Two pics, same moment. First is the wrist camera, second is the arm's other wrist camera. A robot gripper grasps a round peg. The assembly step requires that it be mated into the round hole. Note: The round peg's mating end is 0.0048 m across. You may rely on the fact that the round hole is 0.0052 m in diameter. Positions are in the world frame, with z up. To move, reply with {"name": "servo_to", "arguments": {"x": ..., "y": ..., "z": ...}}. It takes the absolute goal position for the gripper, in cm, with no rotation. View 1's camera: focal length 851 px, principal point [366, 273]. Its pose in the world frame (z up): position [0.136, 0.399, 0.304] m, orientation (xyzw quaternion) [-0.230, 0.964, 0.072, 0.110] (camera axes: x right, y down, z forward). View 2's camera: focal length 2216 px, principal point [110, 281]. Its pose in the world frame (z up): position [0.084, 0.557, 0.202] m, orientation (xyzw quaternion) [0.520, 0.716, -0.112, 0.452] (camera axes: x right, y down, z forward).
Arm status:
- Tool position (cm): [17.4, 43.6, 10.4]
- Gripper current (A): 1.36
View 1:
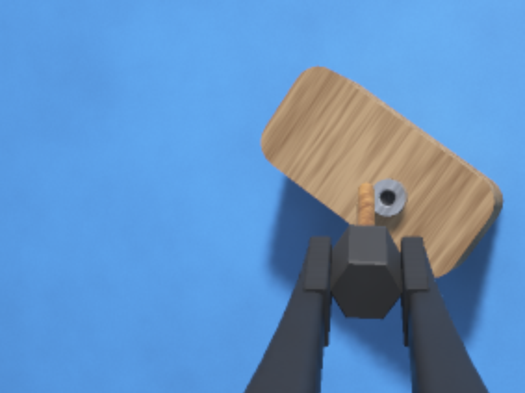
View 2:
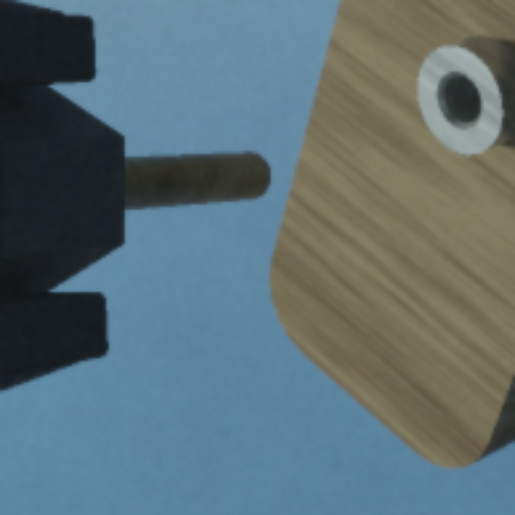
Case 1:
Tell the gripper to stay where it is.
{"name": "servo_to", "arguments": {"x": 17.4, "y": 43.6, "z": 10.4}}

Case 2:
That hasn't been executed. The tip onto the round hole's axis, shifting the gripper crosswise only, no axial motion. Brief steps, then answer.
Now at [17.4, 43.6, 10.4]
Move by [-0.1, 0.2, 0.0]
x: 17.4 - 0.1 = 17.3
y: 43.6 + 0.2 = 43.8
z: 10.4 + 0.0 = 10.4
Answer: {"name": "servo_to", "arguments": {"x": 17.3, "y": 43.8, "z": 10.4}}
